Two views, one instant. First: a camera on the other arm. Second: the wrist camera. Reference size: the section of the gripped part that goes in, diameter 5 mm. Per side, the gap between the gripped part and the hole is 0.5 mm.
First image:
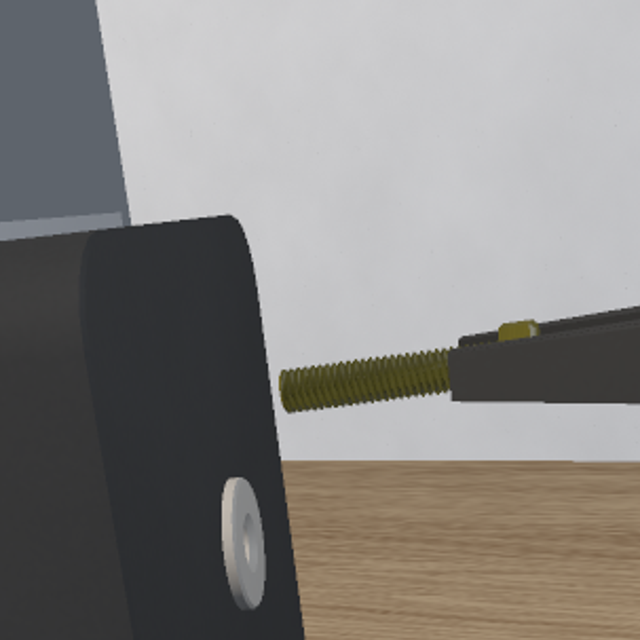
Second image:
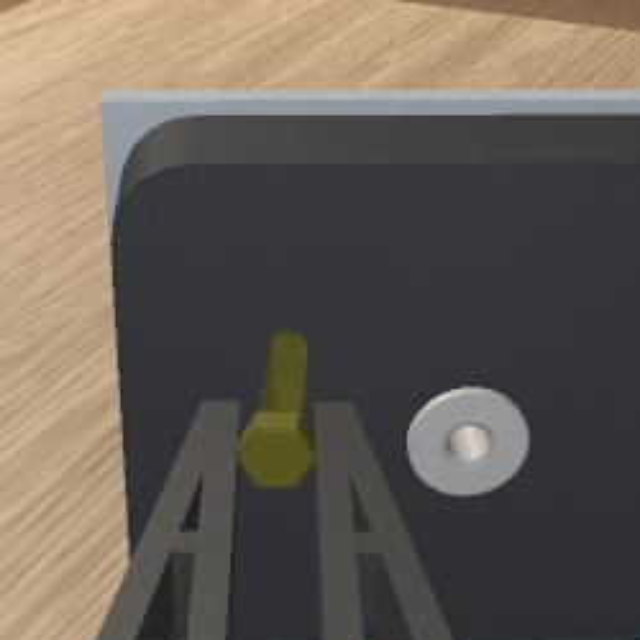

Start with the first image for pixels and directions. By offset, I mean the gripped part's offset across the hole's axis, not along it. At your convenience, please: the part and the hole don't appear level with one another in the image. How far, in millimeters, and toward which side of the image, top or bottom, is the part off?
Toward the top, 18 mm
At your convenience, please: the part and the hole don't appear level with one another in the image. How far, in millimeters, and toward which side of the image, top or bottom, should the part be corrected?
Toward the bottom, 18 mm
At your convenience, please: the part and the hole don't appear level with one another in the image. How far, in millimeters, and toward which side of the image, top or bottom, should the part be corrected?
Toward the bottom, 18 mm
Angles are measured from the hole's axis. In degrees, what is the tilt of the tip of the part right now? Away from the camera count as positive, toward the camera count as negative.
+5.3°
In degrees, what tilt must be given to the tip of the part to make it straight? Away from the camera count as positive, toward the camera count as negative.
-5.3°
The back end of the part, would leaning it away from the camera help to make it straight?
Yes
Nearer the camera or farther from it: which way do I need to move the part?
Farther from it.
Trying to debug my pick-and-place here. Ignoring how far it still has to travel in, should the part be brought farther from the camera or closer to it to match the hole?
Farther
